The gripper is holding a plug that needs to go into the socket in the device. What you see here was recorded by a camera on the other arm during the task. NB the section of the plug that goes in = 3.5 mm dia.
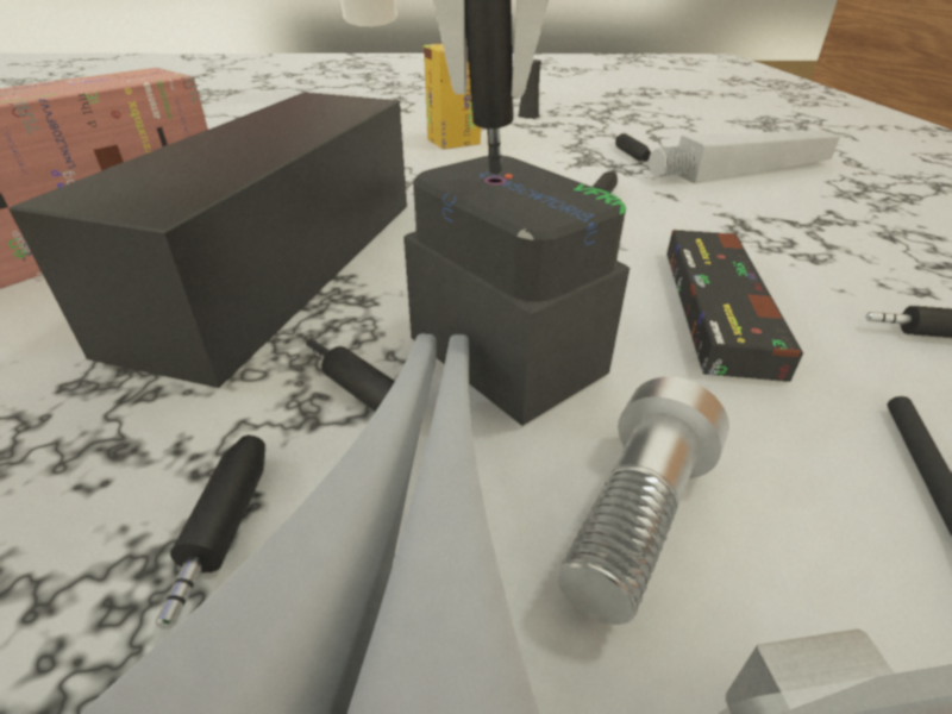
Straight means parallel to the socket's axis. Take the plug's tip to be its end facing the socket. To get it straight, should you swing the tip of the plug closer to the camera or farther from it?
closer
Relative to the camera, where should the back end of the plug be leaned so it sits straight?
Away from the camera
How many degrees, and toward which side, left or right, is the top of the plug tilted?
4 degrees, left
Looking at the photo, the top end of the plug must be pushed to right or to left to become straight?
right
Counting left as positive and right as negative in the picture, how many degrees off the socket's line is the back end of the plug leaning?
4°
